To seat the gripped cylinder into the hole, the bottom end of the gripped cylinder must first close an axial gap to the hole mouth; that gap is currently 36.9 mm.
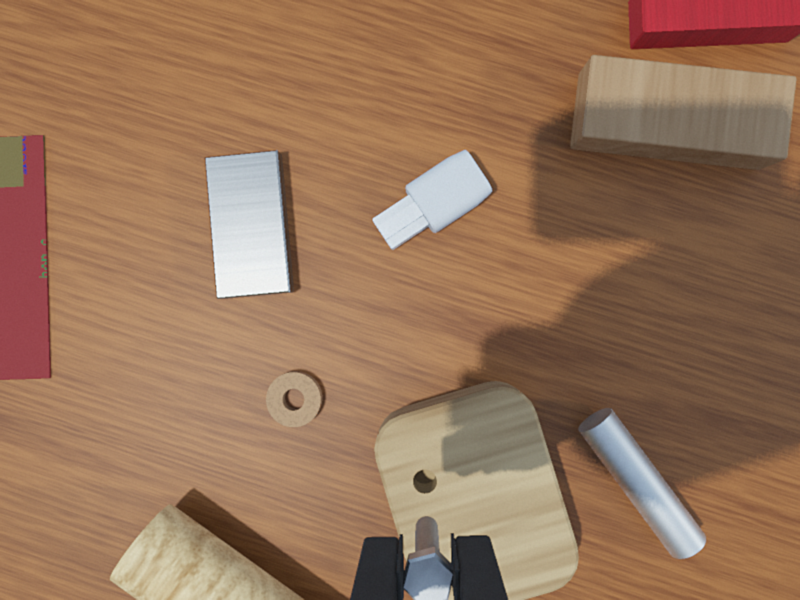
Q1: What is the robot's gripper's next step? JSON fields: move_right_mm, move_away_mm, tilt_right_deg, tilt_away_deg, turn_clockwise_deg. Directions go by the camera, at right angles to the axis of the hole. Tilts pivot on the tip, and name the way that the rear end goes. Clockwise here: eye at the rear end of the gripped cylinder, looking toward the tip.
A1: {"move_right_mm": 0.0, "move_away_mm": -0.7, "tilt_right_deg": 0, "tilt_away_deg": -1, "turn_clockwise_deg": 0}
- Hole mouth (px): (424, 481)
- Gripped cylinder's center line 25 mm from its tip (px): (427, 571)
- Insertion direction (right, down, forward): [0.03, 0.01, 1.00]
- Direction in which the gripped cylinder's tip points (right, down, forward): [0.03, 0.00, 1.00]
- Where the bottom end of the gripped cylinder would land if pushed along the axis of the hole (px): (425, 483)
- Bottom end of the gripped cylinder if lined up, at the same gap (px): (426, 523)
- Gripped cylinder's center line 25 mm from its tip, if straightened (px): (428, 570)
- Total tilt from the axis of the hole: 1°
